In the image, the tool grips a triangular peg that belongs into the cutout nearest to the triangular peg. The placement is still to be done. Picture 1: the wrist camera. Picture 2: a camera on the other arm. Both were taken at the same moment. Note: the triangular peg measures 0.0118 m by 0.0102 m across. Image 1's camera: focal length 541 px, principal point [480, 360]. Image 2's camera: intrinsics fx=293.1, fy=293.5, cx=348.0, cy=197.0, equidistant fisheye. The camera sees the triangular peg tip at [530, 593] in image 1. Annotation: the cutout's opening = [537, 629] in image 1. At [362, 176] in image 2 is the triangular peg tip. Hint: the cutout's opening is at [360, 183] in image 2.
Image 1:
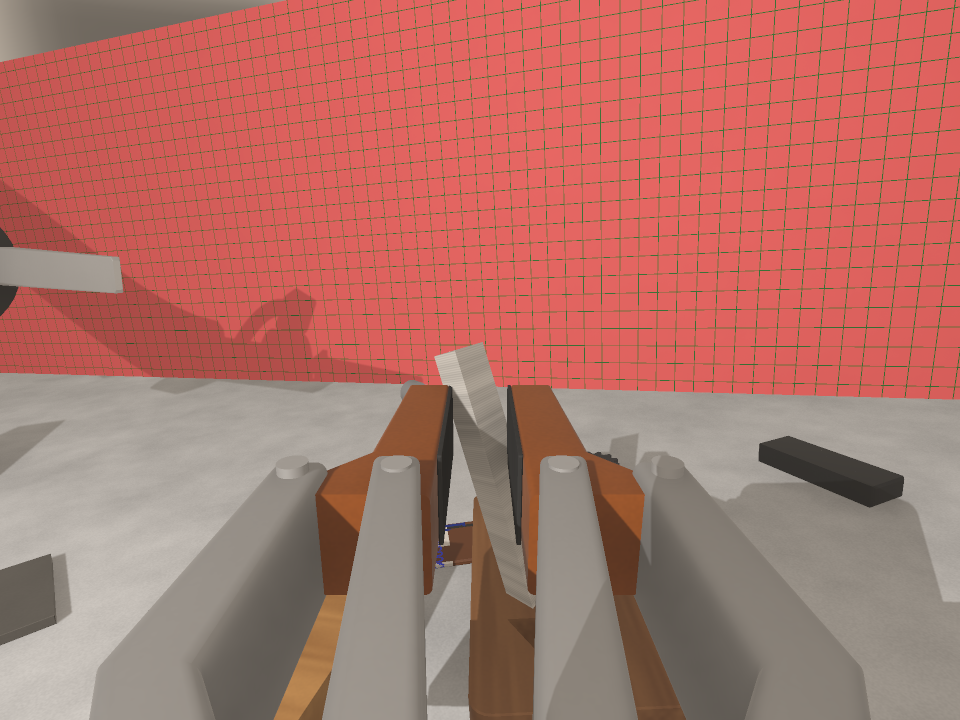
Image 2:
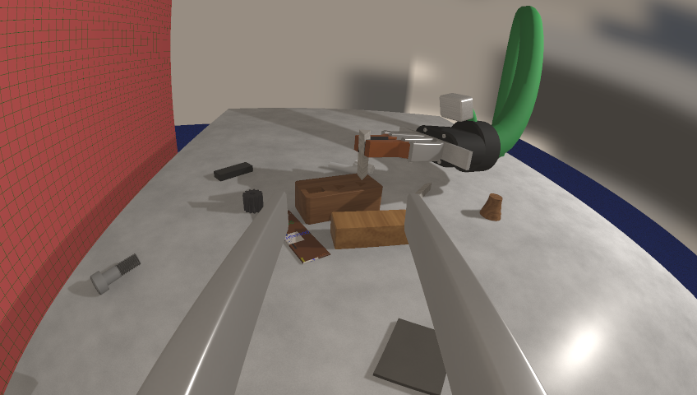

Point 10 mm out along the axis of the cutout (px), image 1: [536, 592]
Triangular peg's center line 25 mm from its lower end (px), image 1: [499, 490]
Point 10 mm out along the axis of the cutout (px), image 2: [361, 175]
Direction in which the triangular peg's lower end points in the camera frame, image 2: [-0.02, 0.72, 0.69]
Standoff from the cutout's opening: 9.9 mm
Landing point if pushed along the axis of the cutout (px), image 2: [361, 184]
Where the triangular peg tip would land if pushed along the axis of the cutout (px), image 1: [532, 630]

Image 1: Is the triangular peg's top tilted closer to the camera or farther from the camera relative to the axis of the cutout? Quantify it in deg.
9 degrees farther

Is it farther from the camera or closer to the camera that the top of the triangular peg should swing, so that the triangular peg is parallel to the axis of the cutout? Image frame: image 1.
Closer

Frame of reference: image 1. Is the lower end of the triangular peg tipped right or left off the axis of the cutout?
Right

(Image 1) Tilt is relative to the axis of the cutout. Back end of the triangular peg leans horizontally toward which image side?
Left

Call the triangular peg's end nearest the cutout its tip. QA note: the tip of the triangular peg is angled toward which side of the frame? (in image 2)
Right

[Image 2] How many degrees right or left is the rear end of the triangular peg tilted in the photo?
2° left.

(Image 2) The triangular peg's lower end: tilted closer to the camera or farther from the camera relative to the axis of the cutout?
Farther

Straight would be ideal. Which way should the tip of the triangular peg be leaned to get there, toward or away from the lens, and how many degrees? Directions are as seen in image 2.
Toward the lens, 17°
